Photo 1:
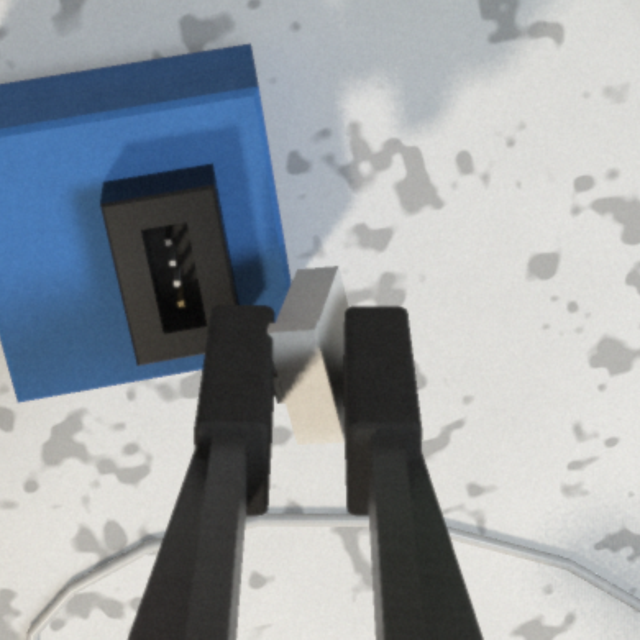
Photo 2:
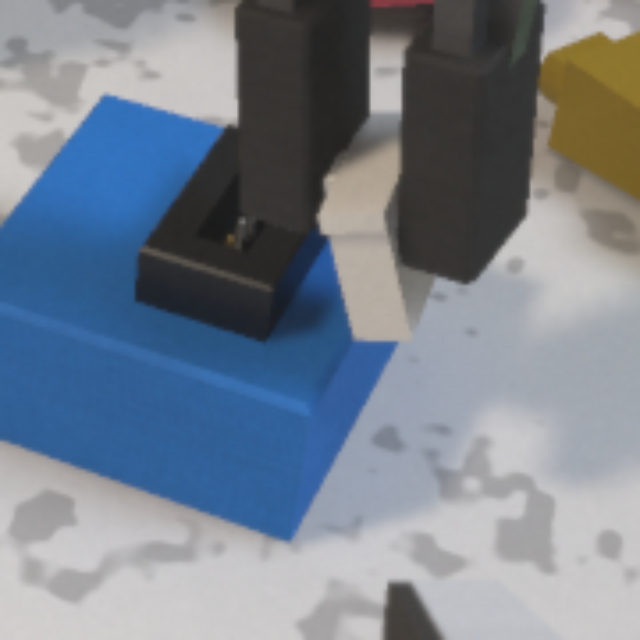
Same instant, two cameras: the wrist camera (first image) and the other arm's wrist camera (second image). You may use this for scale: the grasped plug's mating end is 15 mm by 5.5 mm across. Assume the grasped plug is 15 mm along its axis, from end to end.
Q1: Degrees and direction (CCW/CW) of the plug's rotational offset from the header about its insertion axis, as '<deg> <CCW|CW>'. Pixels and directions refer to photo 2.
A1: 4.6 CCW
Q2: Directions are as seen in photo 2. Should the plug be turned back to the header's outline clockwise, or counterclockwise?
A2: clockwise
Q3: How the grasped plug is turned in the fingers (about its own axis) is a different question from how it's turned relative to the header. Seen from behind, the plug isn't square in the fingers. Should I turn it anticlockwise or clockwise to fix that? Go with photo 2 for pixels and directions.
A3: clockwise
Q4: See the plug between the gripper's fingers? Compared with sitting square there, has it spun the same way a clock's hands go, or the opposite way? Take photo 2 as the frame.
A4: It has spun the opposite way to a clock's hands, by 13.4°.
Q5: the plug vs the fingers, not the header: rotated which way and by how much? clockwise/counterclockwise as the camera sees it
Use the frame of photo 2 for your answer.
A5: counterclockwise, 13.4°
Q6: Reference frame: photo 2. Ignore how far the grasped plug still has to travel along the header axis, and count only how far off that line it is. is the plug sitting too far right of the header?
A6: yes
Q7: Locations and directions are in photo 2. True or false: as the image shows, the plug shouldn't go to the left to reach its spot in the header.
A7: False
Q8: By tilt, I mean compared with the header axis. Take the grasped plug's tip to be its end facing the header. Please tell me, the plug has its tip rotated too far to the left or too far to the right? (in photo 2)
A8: Too far to the right.
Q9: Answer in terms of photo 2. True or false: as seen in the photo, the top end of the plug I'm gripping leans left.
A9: True
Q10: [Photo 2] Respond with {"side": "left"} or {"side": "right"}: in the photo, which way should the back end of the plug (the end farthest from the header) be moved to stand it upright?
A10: {"side": "right"}
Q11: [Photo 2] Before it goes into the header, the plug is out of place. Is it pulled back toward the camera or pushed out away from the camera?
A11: Pulled back
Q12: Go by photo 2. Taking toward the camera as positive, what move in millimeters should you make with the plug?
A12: -13 mm
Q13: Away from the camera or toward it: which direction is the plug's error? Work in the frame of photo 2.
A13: Toward the camera.
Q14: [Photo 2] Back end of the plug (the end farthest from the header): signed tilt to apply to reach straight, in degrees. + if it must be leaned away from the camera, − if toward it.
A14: -2.2°
